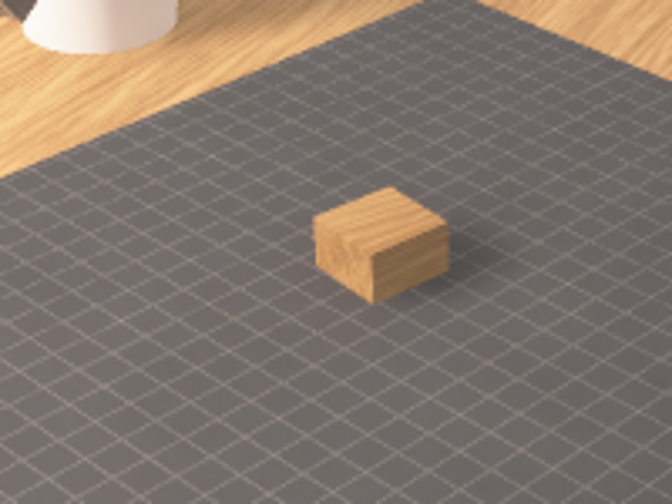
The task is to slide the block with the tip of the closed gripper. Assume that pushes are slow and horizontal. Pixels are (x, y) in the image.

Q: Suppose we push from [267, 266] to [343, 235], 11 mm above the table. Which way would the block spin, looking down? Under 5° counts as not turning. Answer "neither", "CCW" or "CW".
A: CW

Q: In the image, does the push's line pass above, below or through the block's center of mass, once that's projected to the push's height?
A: Above it

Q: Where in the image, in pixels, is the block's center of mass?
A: [381, 244]
